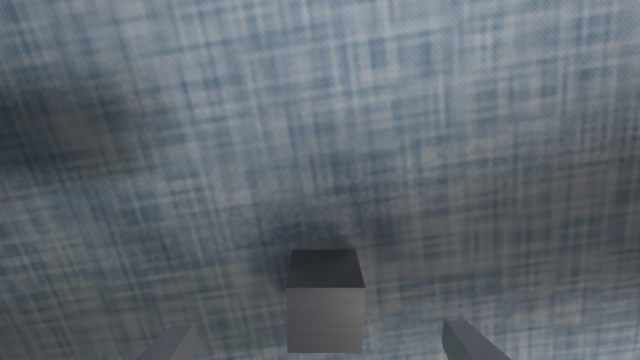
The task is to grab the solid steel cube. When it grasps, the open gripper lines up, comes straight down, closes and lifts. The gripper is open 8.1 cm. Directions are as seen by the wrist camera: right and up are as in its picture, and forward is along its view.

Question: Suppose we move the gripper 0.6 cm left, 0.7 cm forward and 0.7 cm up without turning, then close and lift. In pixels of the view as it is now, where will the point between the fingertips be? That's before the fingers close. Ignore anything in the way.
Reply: (303, 303)

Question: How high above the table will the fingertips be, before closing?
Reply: 1.6 cm

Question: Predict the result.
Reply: It's held firmly, and lifts cleanly.

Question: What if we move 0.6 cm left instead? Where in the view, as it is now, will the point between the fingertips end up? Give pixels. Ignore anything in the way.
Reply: (300, 332)
